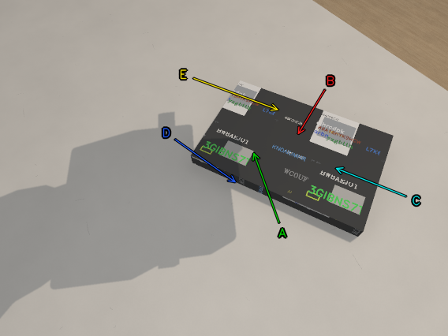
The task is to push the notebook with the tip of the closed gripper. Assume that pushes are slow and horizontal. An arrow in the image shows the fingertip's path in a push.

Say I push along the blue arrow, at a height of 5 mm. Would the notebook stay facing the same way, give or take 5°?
No
